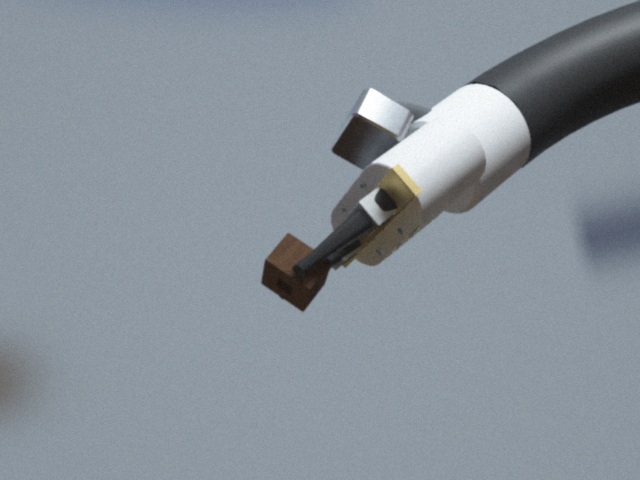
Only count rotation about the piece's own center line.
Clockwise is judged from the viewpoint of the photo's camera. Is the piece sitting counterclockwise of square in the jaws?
Yes
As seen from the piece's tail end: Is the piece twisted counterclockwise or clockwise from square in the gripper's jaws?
Clockwise
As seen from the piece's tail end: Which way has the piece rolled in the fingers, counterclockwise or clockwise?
Clockwise
